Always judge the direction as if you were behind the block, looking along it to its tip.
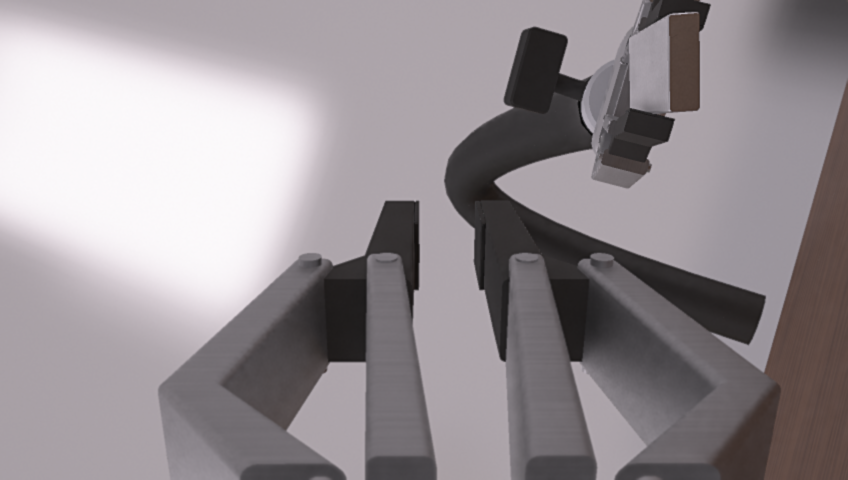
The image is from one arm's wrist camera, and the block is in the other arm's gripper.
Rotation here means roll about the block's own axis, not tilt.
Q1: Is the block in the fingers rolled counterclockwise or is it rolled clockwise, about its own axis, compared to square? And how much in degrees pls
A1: Clockwise, 18.0°
